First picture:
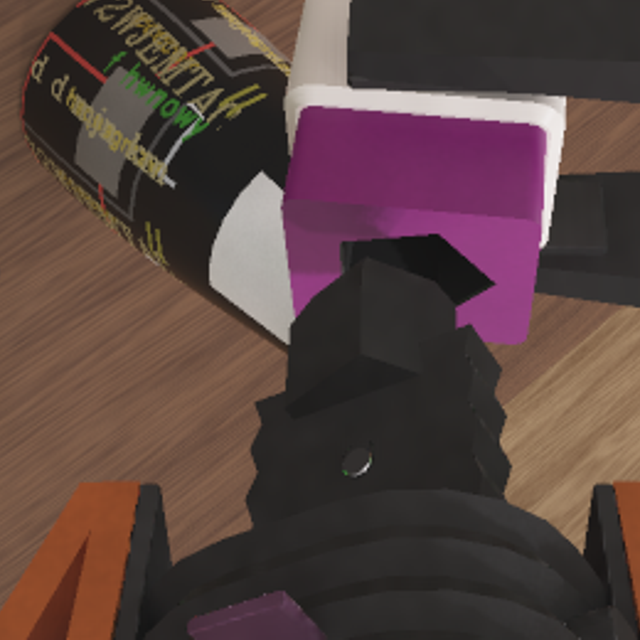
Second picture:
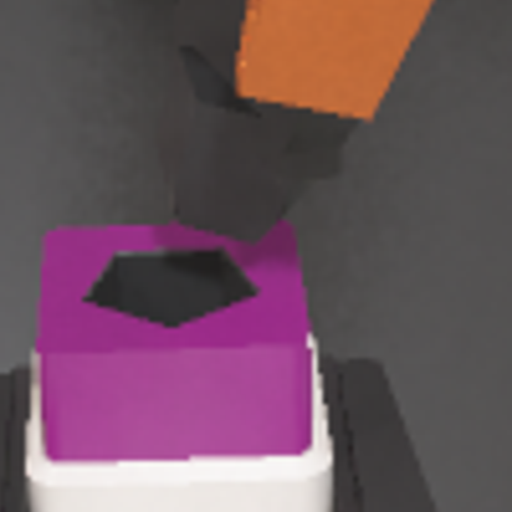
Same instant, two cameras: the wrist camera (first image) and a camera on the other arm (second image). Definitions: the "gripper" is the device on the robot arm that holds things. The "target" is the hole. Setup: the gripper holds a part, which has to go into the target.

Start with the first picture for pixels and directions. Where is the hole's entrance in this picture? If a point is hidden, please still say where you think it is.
(410, 276)
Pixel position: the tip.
(376, 303)
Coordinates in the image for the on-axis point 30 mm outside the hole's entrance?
(367, 635)
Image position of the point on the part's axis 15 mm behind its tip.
(376, 453)
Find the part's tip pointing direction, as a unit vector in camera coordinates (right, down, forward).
[0.00, -0.57, 0.82]
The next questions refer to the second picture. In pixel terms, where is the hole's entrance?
(170, 283)
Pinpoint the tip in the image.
(223, 207)
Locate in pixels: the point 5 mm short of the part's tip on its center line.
(237, 154)
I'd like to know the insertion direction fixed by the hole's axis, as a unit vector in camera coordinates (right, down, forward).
[0.07, 0.90, 0.42]
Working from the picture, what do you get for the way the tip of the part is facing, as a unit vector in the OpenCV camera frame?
[-0.18, 0.83, 0.53]
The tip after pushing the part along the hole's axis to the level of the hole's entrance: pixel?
(225, 268)
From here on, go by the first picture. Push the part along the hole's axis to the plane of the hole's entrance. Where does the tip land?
(384, 246)
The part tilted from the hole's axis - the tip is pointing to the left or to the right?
Left
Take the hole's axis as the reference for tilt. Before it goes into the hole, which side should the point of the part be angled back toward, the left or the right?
It should be angled back toward the right.
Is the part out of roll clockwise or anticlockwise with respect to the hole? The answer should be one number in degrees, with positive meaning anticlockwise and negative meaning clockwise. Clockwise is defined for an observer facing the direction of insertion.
28
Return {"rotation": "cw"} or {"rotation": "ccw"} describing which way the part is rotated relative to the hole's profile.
{"rotation": "ccw"}
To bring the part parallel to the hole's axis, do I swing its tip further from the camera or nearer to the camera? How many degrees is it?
15 deg nearer
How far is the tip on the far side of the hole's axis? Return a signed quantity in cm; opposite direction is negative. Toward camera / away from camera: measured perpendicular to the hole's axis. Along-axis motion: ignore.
-0.4
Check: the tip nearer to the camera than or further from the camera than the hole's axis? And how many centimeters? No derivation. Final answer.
0.4 cm nearer
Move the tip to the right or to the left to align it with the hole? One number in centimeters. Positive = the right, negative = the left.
0.2
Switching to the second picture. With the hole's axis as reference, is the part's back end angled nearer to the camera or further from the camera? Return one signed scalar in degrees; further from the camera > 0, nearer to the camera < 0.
-7
